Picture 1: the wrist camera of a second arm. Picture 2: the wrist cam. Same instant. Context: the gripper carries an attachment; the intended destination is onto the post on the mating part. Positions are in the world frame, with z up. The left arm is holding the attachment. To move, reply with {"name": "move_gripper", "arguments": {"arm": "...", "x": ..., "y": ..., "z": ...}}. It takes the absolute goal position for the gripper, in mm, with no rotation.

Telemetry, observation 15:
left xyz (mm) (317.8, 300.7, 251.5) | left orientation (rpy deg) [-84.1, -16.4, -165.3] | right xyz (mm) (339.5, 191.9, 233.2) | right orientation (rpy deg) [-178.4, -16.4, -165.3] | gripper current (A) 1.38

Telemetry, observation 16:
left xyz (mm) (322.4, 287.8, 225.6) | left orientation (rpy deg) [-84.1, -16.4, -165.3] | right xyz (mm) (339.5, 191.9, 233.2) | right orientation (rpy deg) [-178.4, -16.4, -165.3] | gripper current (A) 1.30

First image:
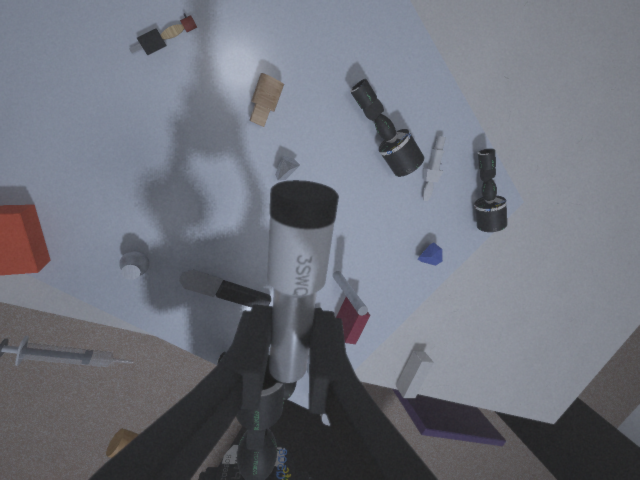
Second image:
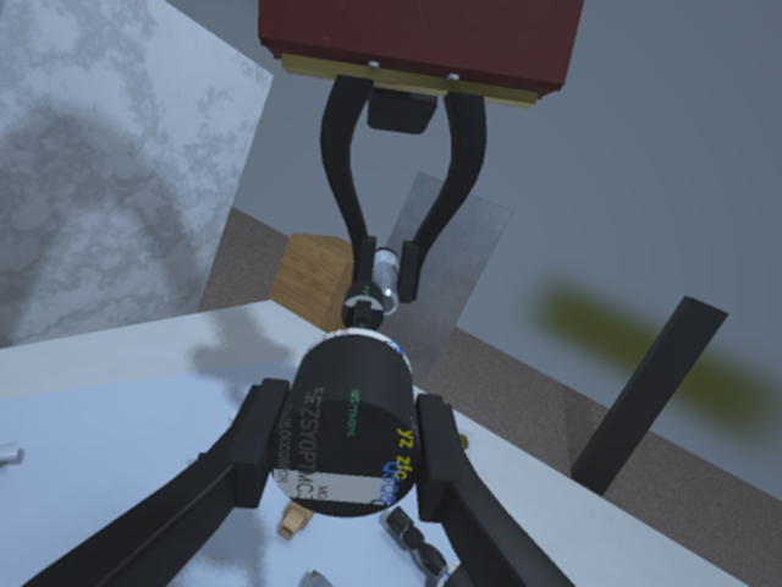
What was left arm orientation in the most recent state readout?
[-84.1, -16.4, -165.3]
